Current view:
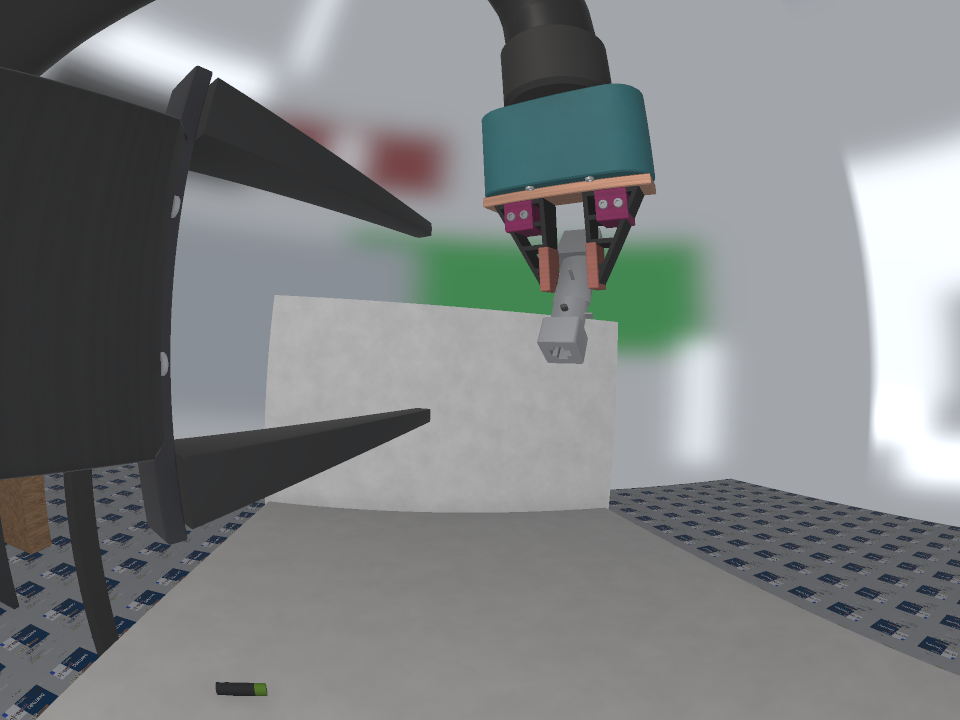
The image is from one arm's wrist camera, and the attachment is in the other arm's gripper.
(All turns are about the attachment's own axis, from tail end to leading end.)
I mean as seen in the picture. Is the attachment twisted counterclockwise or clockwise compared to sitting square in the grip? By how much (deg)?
Clockwise, 1°
